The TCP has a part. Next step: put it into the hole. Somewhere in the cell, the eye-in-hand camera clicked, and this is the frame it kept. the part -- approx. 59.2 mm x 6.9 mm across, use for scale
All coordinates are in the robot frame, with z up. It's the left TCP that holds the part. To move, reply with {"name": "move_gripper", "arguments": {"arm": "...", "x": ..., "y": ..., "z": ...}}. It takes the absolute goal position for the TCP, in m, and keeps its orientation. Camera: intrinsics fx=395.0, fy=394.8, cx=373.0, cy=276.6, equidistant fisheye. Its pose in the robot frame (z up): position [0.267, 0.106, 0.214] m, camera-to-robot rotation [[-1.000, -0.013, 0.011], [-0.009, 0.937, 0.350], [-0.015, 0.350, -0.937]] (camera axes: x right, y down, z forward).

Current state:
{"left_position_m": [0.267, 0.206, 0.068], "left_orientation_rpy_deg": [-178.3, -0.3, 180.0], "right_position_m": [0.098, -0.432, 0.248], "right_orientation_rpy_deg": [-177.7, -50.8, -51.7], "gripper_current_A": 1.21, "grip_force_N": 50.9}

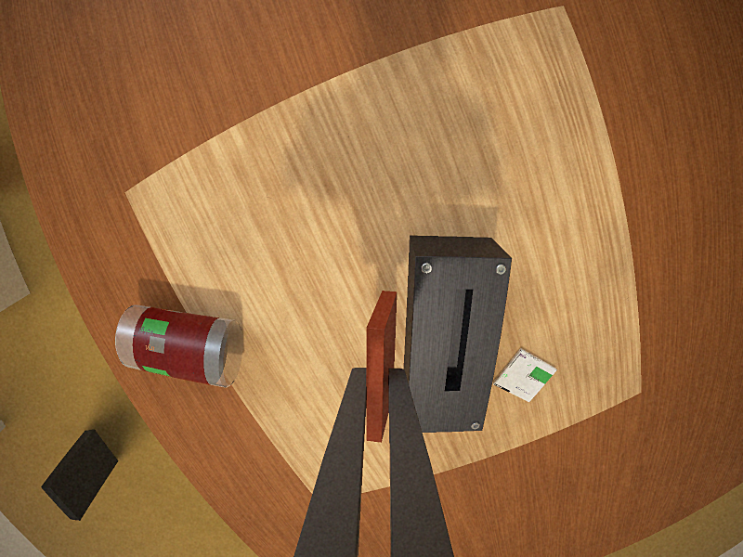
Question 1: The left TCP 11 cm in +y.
{"name": "move_gripper", "arguments": {"arm": "left", "x": 0.267, "y": 0.316, "z": 0.068}}
